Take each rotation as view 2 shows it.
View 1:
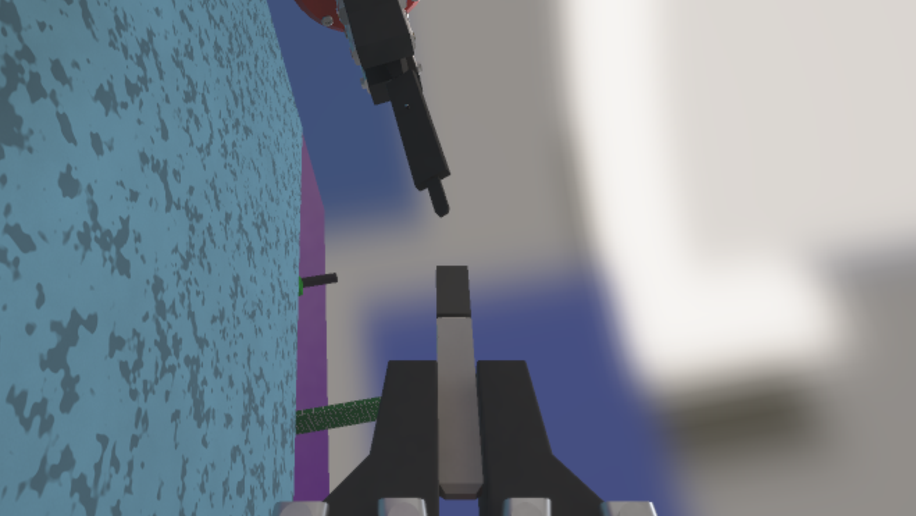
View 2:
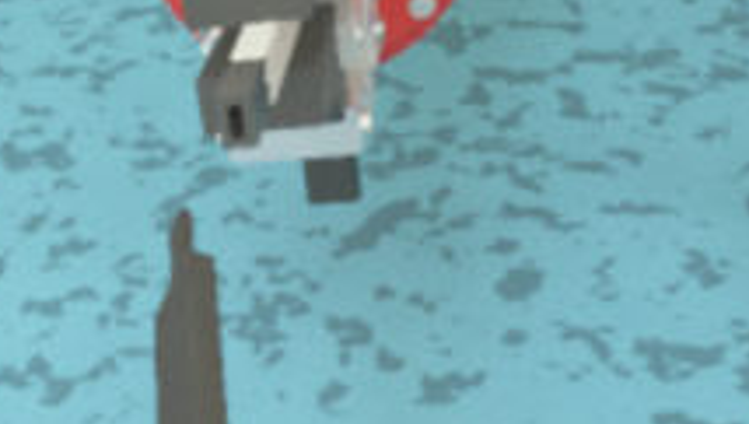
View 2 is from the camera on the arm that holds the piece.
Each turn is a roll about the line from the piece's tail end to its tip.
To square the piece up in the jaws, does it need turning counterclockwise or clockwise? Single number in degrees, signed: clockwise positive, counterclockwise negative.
-20
